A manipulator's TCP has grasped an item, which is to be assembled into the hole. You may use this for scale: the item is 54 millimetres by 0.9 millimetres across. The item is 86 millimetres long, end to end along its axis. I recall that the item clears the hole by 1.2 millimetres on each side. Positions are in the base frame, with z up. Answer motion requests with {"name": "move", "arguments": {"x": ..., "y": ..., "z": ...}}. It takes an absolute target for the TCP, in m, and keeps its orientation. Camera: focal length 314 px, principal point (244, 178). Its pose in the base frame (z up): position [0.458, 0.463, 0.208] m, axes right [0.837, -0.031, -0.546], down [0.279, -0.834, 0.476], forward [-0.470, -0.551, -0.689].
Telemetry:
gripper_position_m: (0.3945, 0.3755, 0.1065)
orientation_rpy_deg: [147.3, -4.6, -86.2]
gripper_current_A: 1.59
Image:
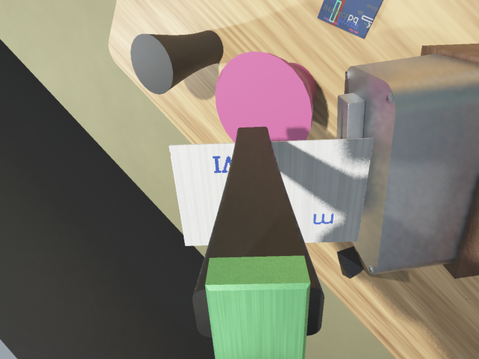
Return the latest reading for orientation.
[147.3, -4.6, -86.2]
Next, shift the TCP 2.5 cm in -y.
{"name": "move", "arguments": {"x": 0.3945, "y": 0.3505, "z": 0.1065}}
